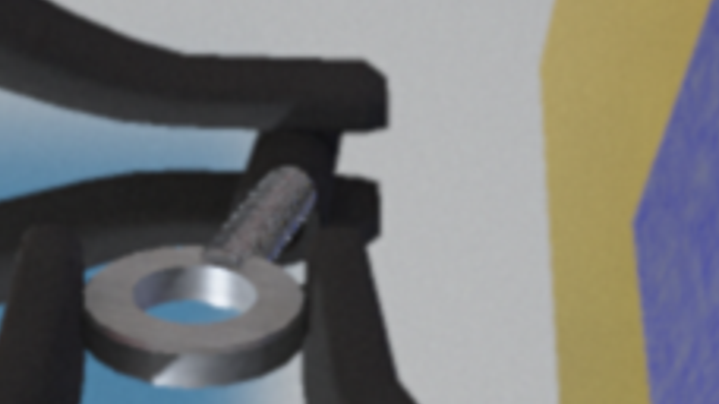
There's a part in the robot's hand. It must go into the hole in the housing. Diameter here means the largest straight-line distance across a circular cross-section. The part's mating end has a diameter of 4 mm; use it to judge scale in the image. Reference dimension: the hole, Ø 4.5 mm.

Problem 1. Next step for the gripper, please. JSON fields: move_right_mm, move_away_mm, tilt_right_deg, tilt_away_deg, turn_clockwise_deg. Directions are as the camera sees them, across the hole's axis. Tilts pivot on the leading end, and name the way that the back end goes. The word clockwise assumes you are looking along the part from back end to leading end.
{"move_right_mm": -0.3, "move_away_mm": 6.5, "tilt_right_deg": 11, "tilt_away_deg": -2, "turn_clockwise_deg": 0}
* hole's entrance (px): (275, 226)
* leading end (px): (289, 191)
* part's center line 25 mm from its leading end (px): (160, 353)
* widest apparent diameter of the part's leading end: 56 px
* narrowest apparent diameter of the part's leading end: 49 px
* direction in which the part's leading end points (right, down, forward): [0.33, -0.44, 0.83]
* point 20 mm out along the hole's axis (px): (242, 351)
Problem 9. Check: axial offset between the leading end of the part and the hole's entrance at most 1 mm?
no
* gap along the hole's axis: 7.5 mm
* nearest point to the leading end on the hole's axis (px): (264, 268)
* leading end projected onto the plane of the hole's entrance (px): (300, 153)
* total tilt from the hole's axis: 11 deg
